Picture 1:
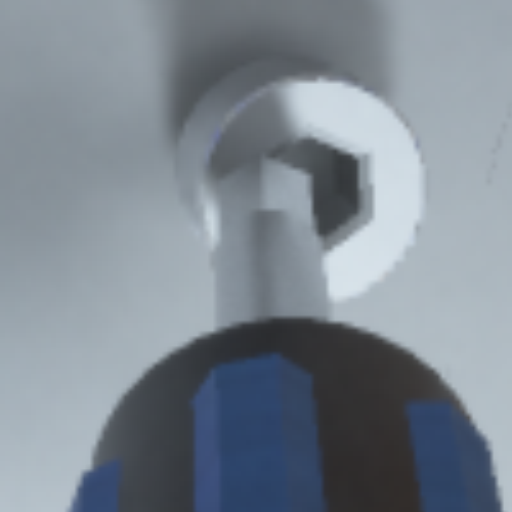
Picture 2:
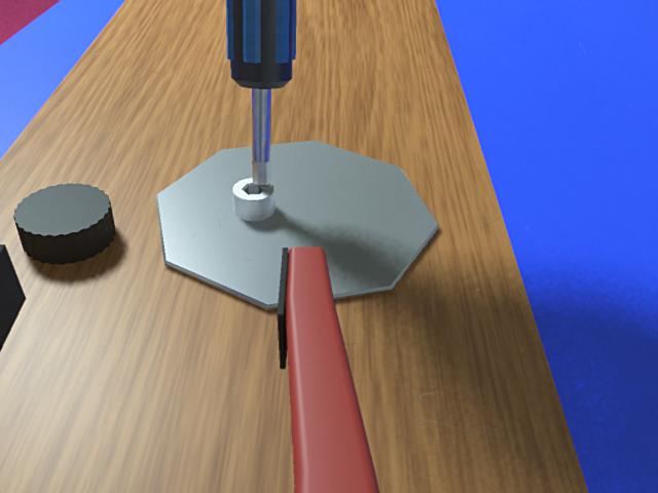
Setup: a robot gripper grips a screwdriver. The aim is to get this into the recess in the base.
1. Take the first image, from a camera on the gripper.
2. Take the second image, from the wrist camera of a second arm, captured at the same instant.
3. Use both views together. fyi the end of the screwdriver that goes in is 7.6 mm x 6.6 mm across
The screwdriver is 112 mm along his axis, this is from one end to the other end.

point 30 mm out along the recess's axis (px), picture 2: (251, 122)

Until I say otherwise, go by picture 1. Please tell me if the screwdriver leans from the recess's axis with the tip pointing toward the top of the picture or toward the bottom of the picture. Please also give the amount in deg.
up, 13.6 deg
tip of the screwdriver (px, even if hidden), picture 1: (264, 200)
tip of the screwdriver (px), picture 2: (261, 183)
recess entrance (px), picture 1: (313, 192)
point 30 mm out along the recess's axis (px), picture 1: (411, 278)

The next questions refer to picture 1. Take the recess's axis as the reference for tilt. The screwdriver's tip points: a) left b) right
b

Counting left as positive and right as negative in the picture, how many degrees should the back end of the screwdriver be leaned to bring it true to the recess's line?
-8.6°
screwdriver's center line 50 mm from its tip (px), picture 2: (261, 58)
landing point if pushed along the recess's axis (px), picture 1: (261, 197)
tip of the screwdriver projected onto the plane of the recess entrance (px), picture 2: (261, 185)
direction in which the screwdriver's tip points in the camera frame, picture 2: [-0.04, 0.93, 0.37]
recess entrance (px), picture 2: (253, 188)
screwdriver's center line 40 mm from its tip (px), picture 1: (286, 474)
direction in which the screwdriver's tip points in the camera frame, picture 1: [0.00, -0.45, 0.89]

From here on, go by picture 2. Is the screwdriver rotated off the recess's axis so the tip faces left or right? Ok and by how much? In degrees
left, 1.4 deg

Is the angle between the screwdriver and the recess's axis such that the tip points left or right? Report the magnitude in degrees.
left, 1.4 deg

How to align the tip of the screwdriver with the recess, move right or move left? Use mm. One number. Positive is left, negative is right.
3.3

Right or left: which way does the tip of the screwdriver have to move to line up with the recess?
left
